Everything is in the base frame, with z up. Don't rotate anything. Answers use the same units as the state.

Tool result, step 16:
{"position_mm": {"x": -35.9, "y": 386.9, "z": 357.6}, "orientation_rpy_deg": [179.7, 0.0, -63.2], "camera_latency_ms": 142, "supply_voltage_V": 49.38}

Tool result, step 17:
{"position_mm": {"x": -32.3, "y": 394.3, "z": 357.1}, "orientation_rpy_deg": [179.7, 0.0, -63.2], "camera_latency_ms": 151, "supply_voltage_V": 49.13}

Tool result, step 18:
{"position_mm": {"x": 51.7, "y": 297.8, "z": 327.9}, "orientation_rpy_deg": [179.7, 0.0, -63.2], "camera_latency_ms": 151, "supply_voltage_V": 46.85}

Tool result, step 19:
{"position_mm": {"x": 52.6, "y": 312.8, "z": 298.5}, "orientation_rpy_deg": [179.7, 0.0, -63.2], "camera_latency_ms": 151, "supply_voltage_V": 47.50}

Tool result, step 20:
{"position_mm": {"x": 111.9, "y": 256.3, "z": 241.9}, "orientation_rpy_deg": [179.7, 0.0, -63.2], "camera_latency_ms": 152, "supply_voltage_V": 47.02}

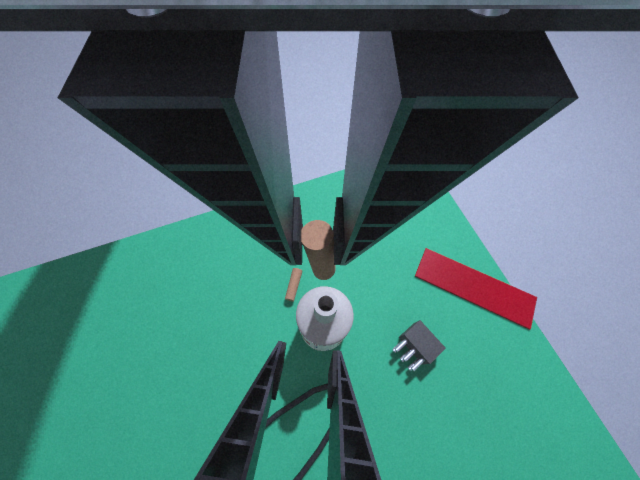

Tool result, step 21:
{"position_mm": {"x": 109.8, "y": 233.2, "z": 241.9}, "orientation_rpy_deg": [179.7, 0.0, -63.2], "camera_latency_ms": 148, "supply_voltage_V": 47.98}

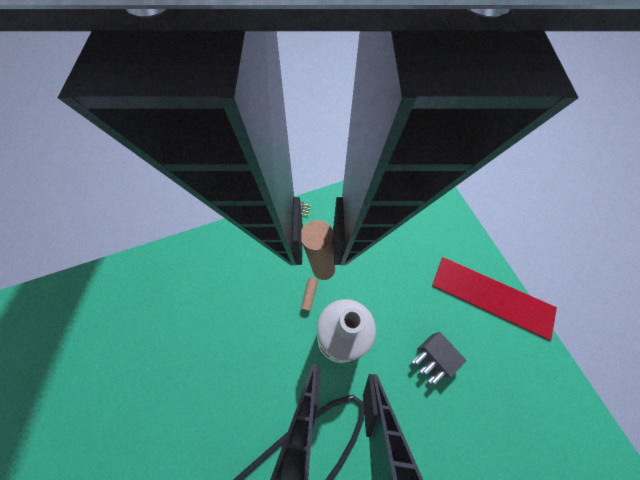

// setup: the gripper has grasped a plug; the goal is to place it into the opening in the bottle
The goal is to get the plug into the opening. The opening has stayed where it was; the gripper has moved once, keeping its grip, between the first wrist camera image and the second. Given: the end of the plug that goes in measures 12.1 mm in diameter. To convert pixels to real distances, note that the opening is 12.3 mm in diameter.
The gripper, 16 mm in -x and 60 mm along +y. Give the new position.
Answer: {"x": 93.8, "y": 293.2, "z": 241.9}
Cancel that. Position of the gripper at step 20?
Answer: {"x": 111.9, "y": 256.3, "z": 241.9}
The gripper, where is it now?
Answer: {"x": 109.8, "y": 233.2, "z": 241.9}
